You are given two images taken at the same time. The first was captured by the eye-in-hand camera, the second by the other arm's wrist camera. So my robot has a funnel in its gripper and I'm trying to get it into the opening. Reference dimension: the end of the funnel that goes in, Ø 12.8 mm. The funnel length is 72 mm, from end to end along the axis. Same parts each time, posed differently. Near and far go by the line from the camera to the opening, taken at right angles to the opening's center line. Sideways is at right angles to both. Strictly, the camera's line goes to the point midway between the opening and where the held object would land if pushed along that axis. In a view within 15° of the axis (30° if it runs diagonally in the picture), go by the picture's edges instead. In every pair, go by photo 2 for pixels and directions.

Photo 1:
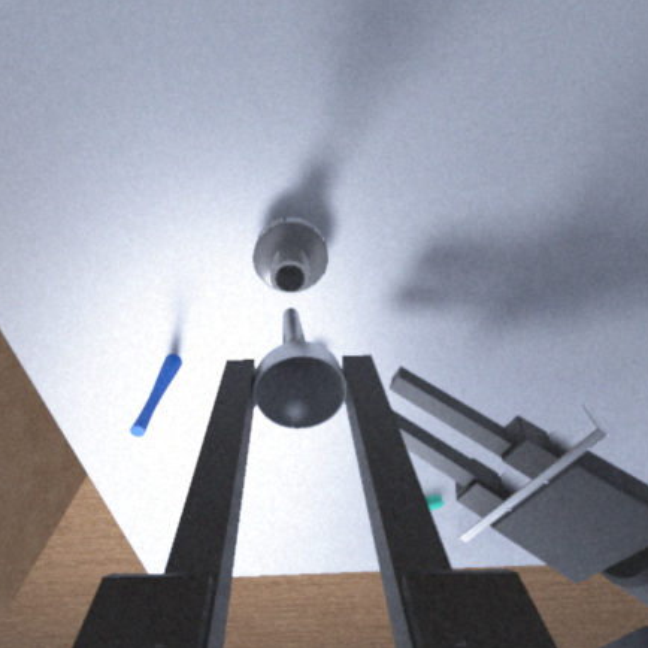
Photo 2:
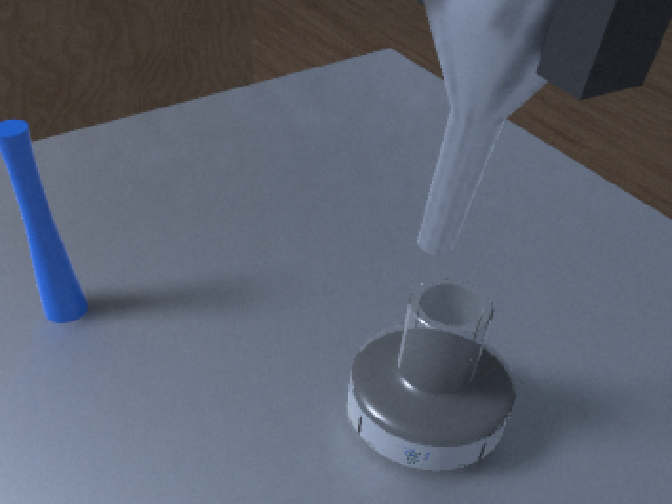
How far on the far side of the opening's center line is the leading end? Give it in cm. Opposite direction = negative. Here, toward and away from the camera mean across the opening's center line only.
-0.83
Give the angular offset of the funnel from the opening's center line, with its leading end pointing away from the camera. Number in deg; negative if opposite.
0
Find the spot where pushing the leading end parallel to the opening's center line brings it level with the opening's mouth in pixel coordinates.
(419, 315)
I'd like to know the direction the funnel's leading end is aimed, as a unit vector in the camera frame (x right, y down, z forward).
[-0.07, 0.63, 0.78]

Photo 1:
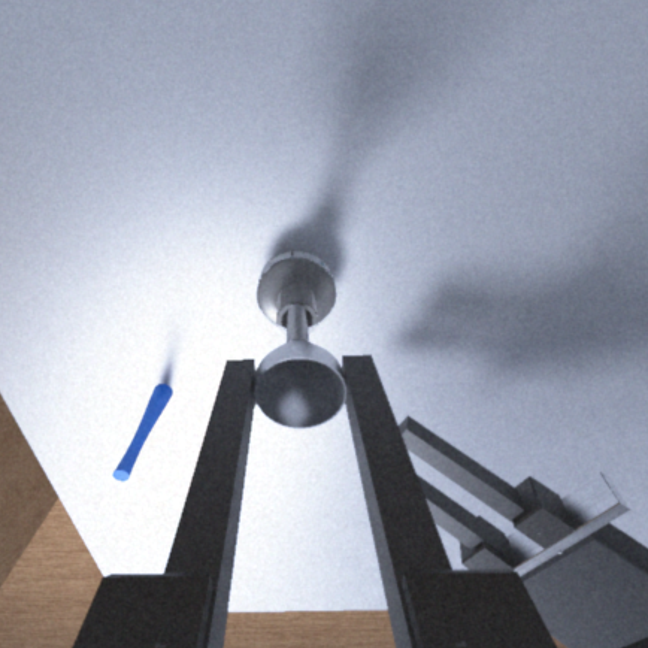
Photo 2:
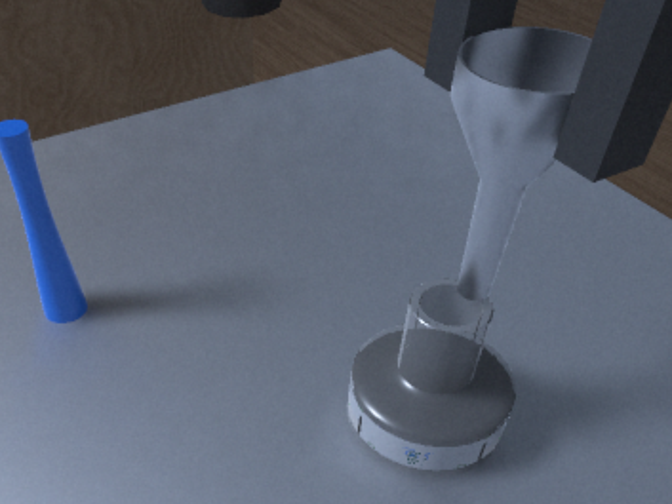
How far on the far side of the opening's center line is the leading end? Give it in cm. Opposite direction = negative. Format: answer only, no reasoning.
0.61
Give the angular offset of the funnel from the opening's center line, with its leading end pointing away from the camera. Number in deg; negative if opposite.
0
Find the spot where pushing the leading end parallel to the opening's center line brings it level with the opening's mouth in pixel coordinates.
(471, 296)
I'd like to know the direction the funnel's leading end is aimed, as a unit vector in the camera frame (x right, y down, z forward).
[0.02, 0.65, 0.76]

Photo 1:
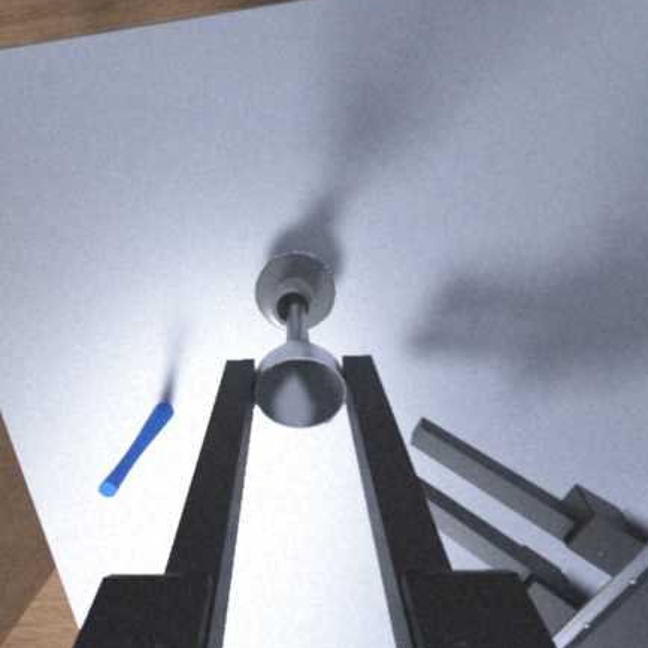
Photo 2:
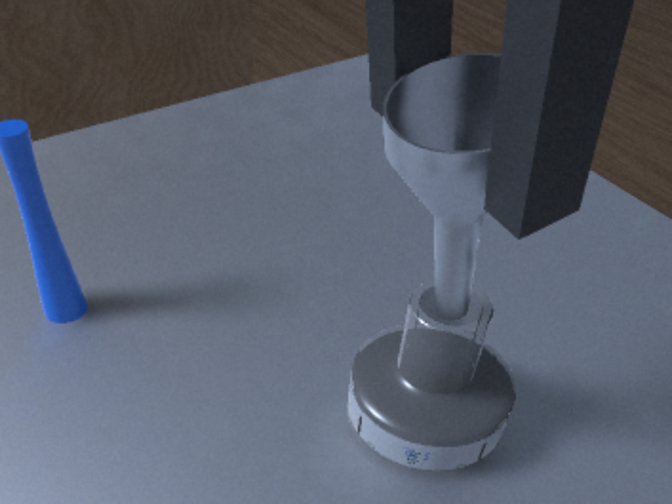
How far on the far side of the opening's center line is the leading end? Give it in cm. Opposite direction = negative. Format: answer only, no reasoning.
-0.30
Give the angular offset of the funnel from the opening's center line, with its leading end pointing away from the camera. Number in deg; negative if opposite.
10
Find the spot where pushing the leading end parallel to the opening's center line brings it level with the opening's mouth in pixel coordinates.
(450, 310)
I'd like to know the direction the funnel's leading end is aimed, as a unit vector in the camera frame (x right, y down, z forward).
[0.18, 0.54, 0.82]
